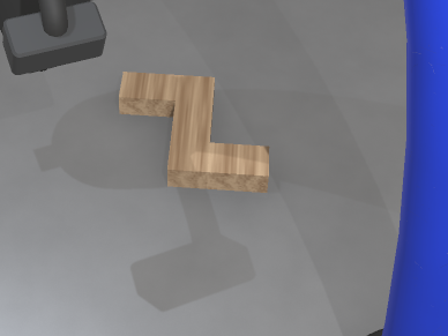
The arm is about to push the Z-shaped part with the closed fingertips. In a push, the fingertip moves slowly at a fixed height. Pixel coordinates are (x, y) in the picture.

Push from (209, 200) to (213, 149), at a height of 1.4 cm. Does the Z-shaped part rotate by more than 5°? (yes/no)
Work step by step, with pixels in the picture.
In the picture, it goes mostly up.
The center of mass is at (191, 129). Projected to the push's height, it's at (192, 124).
The push's line passes right of the center of mass.
Pushing up, right of the center of mass, turns it counterclockwise.
Answer: yes
